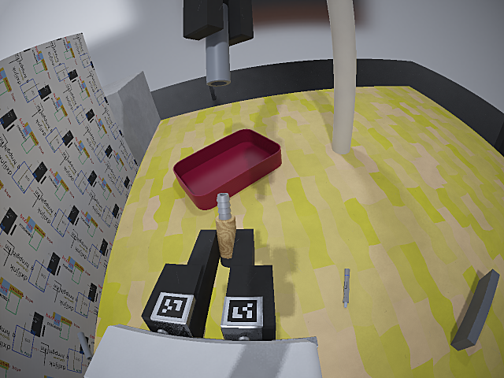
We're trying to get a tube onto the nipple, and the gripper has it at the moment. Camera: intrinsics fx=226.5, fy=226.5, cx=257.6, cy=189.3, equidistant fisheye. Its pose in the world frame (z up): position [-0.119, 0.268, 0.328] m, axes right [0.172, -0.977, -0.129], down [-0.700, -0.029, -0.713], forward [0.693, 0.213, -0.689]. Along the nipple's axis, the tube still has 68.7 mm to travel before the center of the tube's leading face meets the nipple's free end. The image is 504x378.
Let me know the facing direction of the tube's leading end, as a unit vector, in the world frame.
[-0.52, -0.04, -0.85]
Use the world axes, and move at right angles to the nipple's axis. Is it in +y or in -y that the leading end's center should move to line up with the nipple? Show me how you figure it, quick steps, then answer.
Move right ≈ -1.8 mm, along [0.34, -0.93, -0.17]
Move away from the camera ≈ 4.5 mm, along [0.83, 0.37, -0.41]
y: -1.8 × -0.93 + 4.5 × 0.37 = 3.3 mm
Answer: +y
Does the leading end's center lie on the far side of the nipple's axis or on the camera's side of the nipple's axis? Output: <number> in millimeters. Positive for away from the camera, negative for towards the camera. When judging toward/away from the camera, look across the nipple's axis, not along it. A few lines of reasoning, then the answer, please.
Leading end at [218, 83], nipple at [222, 194]
Gap along the axis ≈ 68.7 mm
Pushed straight on, it lands at [225, 196]
Its miss has a component of 2.3 px towards the camera
Scale that way ≈ 0.51 px/mm
Offset = 2.3 / 0.51 = 4.5 mm
Answer: -4.5
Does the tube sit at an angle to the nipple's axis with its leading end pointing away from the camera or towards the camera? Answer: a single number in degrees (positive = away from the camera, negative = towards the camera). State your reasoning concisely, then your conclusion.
Leading end at [218, 83]
30 mm back along its center line: [217, 38]
If it were straight, that would be at [217, 36]
The difference has a component of 1.5 px away from the camera
At about 0.56 px/mm, that's 1.5 / 0.56 = 2.7 mm
Its back end leans asin(2.7 / 30) = 5° that way, so its leading end points towards the camera
Answer: -5
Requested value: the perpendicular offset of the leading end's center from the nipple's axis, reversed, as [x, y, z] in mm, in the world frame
[3.1, 3.3, -1.5]
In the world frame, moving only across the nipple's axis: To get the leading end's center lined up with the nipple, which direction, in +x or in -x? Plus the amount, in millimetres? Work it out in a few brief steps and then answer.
Move right ≈ -1.8 mm, along [0.34, -0.93, -0.17]
Move away from the camera ≈ 4.5 mm, along [0.83, 0.37, -0.41]
x: -1.8 × 0.34 + 4.5 × 0.83 = 3.1 mm
Answer: 3.1 mm +x
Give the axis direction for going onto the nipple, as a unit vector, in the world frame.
[-0.45, 0.00, -0.89]
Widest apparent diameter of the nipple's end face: 11 px
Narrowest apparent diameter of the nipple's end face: 3 px
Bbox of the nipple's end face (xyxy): [217, 192, 228, 196]
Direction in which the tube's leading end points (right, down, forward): [0.06, 0.97, 0.22]
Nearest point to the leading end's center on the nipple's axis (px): [215, 85]
